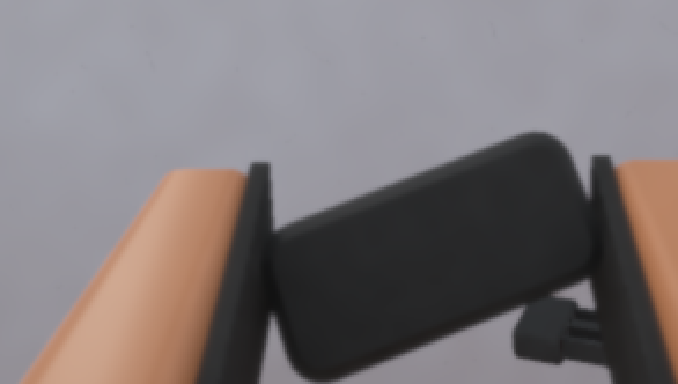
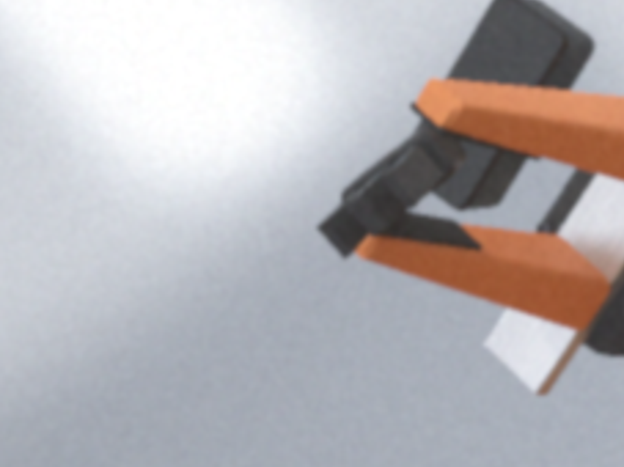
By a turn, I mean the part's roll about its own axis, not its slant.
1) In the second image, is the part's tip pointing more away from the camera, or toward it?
toward

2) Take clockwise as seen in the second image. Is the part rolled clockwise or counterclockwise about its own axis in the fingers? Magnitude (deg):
clockwise, 19°

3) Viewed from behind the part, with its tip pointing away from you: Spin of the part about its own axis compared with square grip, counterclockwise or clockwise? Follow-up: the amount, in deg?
counterclockwise, 19°

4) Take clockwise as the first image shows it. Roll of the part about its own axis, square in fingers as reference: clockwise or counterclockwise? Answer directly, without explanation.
counterclockwise

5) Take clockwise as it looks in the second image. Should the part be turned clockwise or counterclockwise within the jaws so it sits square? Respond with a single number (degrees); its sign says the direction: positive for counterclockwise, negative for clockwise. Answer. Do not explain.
19
